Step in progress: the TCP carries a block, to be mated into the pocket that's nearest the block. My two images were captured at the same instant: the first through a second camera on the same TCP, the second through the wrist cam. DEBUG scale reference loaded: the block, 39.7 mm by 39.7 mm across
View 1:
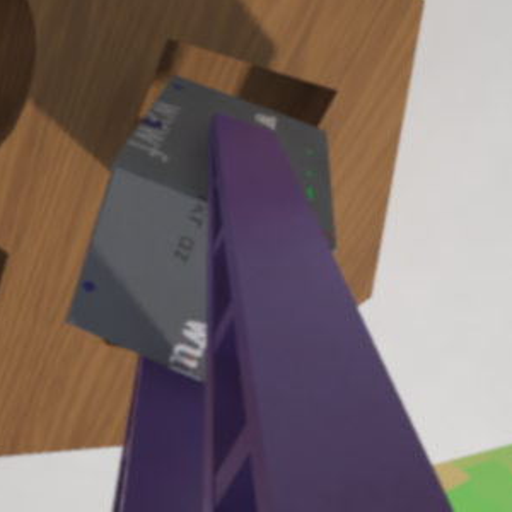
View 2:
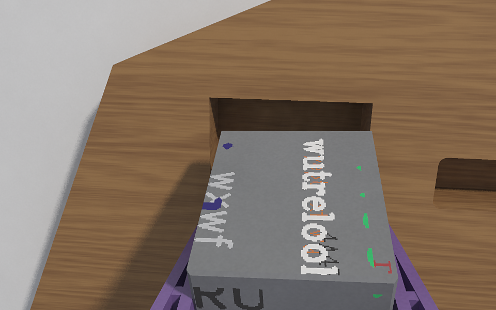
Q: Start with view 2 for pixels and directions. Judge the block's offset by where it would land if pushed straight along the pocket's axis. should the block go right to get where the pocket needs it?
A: no

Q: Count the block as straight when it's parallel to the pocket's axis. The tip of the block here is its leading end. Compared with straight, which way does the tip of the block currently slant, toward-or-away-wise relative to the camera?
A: Toward the camera

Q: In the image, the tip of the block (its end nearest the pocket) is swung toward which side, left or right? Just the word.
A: right

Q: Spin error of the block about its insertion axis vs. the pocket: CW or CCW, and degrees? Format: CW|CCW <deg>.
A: CCW 3

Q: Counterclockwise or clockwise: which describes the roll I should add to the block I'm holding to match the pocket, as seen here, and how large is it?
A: Clockwise, 3°.

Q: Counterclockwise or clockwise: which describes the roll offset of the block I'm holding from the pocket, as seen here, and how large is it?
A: Counterclockwise, 3°.
